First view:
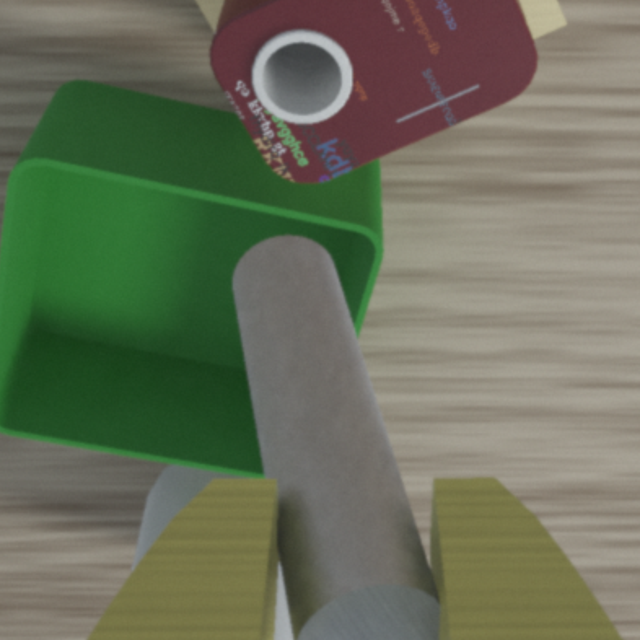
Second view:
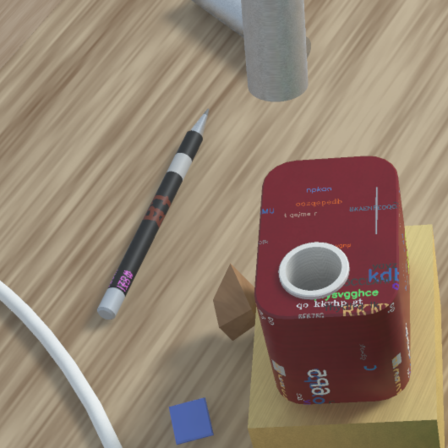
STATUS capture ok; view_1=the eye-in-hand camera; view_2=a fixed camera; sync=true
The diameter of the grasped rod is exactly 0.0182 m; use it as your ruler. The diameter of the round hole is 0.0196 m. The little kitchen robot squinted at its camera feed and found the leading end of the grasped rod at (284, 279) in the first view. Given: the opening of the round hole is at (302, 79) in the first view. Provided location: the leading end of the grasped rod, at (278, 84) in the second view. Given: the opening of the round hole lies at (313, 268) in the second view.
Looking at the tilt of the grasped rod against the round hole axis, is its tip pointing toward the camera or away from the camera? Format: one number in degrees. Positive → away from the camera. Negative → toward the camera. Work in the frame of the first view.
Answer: 1
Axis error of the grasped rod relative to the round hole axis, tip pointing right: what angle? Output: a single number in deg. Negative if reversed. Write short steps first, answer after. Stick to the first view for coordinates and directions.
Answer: Tip at (284, 279)
50 mm back along its center line: (332, 479)
If it were straight, that would be at (264, 485)
The difference has a component of 67.8 px right
At about 7.26 px/mm, that's 67.8 / 7.26 = 9.3 mm
Its rear end leans asin(9.3 / 50) = 11° that way, so its tip points left
Answer: -11
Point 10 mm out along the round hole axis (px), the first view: (300, 96)
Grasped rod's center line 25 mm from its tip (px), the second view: (273, 12)
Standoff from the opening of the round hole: 85.8 mm
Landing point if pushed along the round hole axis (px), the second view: (314, 267)
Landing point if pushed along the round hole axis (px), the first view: (303, 79)
